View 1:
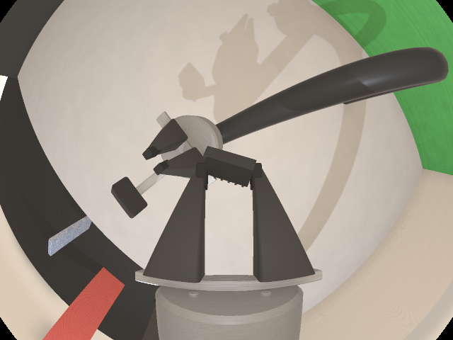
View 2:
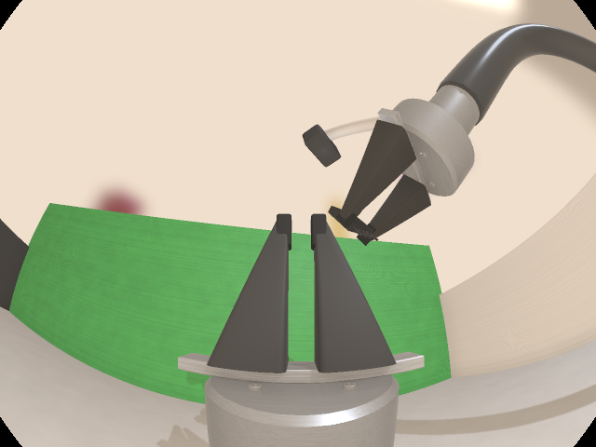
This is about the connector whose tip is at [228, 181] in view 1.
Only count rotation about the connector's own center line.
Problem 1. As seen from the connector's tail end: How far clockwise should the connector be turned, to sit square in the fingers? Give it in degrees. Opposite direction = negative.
-18
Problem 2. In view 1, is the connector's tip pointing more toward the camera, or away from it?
Away
